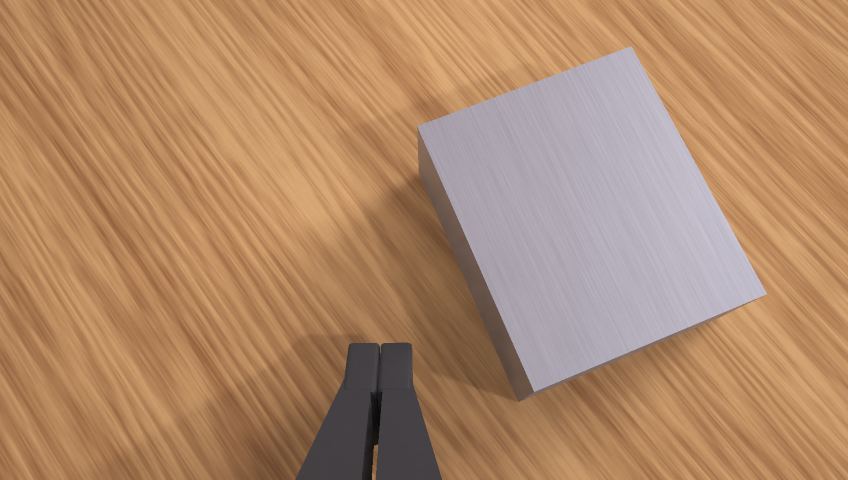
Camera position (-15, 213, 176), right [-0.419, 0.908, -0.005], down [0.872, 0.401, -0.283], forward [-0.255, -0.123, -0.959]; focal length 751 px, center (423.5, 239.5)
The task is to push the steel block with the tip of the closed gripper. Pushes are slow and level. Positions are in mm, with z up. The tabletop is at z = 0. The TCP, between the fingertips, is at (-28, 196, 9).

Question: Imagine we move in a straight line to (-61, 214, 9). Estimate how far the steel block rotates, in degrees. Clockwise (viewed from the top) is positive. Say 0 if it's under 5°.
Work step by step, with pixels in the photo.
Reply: The push goes from (381, 369) to (515, 271).
In the photo, it goes mostly right.
The center of mass is at (574, 226). Projected to the push's height, it's at (570, 231).
The push's line passes through the center of mass.
Pushing right, through the center of mass, slides it with almost no turn.
Answer: 0
